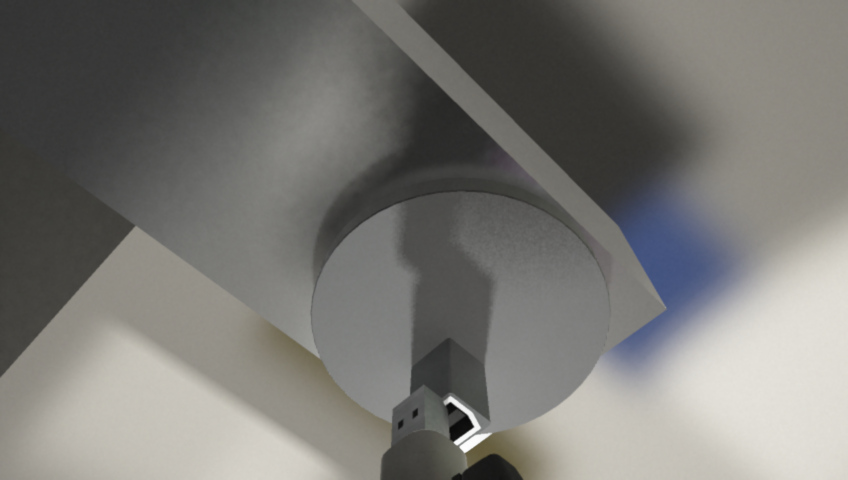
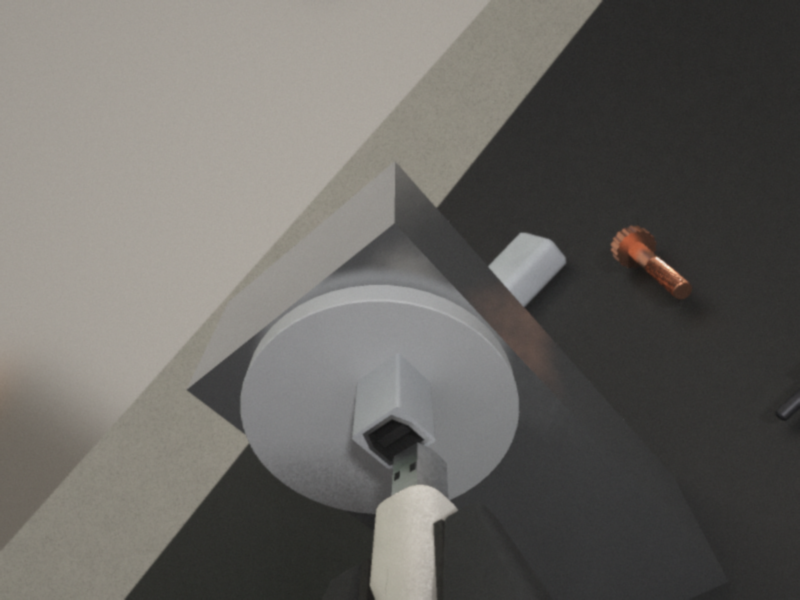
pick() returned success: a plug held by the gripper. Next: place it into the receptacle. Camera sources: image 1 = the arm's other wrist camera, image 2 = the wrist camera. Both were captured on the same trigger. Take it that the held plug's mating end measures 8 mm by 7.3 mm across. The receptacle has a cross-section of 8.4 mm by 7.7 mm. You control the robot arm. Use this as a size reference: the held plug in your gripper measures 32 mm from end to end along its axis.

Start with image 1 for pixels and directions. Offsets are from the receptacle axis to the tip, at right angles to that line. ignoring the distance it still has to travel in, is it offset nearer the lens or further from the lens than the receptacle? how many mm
nearer the lens, 4.6 mm
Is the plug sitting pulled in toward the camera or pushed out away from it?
Pulled in toward the camera, 4.6 mm.
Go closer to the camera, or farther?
Farther.
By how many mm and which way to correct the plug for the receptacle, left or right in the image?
4.9 mm right
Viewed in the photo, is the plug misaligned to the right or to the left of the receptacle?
Left
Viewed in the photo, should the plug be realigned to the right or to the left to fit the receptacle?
Right
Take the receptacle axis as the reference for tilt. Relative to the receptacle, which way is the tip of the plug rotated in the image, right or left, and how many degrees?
Left, 2 degrees
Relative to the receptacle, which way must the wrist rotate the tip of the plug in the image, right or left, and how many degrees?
Right, 2 degrees
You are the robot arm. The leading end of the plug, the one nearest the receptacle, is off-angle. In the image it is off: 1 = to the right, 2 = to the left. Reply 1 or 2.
2
